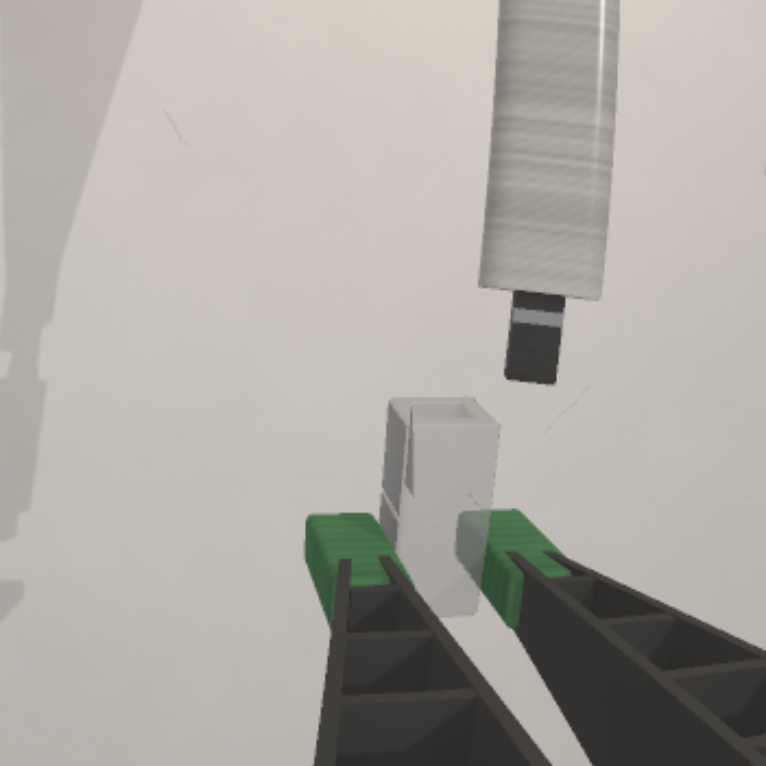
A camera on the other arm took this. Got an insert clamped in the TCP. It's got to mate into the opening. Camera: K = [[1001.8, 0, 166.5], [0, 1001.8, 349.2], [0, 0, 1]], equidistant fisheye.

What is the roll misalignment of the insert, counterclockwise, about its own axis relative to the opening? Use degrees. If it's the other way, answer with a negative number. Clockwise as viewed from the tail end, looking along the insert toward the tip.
-17.2

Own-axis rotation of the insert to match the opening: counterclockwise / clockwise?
counterclockwise

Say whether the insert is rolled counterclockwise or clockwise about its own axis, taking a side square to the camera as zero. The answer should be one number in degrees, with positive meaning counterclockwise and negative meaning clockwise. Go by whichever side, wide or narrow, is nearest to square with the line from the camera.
4.9

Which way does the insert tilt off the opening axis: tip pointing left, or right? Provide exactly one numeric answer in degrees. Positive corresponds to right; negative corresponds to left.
-1.9

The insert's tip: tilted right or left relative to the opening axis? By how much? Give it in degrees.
left, 1.9°

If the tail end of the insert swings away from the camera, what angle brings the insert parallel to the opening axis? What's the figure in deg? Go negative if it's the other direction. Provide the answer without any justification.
-11.3

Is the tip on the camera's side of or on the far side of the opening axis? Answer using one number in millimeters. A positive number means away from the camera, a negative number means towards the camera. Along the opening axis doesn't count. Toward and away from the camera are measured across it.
4.4

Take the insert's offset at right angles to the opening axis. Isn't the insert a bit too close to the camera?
No

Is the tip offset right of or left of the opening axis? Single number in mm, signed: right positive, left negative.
10.3

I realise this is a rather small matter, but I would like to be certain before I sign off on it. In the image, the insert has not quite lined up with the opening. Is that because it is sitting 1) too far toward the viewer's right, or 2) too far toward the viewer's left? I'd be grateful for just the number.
1
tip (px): (528, 381)
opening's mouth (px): (443, 409)
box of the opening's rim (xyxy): [411, 401, 476, 417]
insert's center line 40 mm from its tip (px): (556, 65)
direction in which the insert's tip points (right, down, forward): [-0.10, 0.99, 0.07]
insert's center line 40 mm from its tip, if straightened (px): (549, 54)
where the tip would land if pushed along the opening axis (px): (526, 407)
